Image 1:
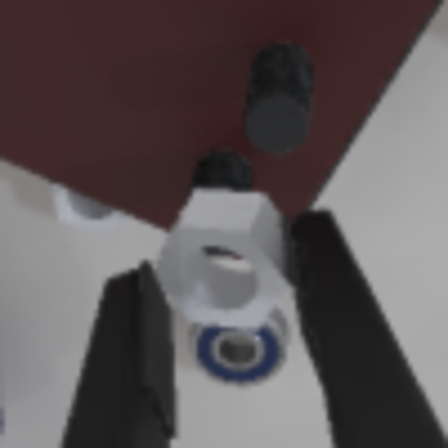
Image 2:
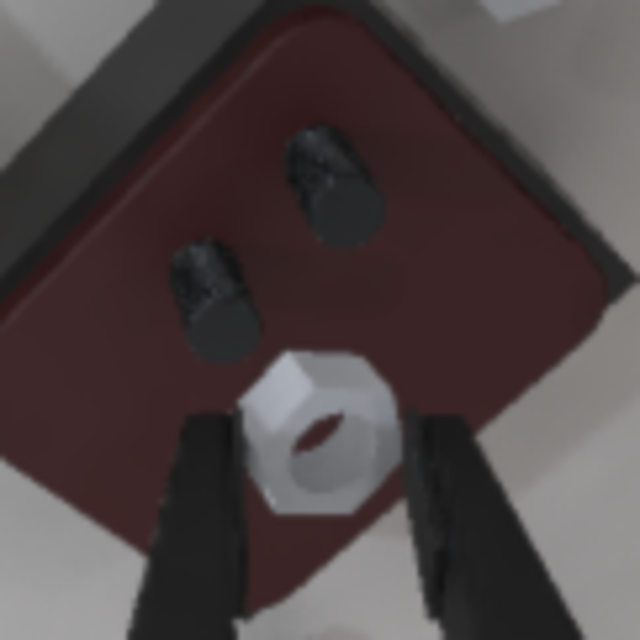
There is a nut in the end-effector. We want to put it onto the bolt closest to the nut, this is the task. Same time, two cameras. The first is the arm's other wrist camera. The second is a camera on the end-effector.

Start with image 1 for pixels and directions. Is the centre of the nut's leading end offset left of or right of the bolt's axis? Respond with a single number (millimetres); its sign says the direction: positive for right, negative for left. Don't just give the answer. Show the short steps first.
Leading end at [235, 239], bolt at [276, 126]
Gap along the axis ≈ 24.0 mm
Pushed straight on, it lands at [248, 148]
Its miss has a component of 25.4 px left
Scale that way ≈ 6.84 px/mm
Offset = 25.4 / 6.84 = 3.7 mm
Final answer: -3.7

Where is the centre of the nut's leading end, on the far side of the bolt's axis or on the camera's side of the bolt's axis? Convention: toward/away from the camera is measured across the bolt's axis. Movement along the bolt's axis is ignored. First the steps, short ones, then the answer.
Image 1: leading end at [235, 239], bolt at [276, 126]
Image 2: leading end at [303, 414], bolt at [225, 333]
Let g be the gap along the axis, d the offset away from image 1's camera, and s the offset to the right in image 1
s ≈ -3.7 mm
In image 1 it looks 15.4 mm out along the axis: 0.49 g + 0.87 d + 0.02 s = 15.4
In image 2 it looks 11.5 mm out along the axis: 0.51 g - 0.65 d - 0.56 s = 11.5
Solving: g = 24.0 mm, d = 4.3 mm
Final answer: Far side

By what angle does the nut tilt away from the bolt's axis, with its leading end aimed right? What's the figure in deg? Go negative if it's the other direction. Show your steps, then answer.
Leading end at [235, 239]
10 mm back along its center line: [215, 286]
If it were straight, that would be at [229, 284]
The difference has a component of 13.2 px left
At about 7.85 px/mm, that's 13.2 / 7.85 = 1.7 mm
Its tail end leans asin(1.7 / 10) = 10° that way, so its leading end points right
Final answer: +10

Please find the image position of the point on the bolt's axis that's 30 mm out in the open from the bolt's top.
[263, 243]

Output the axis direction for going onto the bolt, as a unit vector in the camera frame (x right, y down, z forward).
[0.14, -0.61, 0.78]

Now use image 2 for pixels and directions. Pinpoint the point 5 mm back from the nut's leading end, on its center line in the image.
[320, 437]

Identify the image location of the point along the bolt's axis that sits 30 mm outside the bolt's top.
[268, 463]

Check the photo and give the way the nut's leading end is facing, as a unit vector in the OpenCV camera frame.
[-0.33, -0.55, 0.77]

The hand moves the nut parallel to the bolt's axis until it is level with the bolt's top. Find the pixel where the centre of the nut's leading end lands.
[265, 315]

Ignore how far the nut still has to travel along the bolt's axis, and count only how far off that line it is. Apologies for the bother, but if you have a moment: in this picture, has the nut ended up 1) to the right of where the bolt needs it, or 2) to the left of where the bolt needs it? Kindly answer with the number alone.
1

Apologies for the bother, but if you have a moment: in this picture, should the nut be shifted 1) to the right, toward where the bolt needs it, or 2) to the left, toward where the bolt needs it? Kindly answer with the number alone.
2
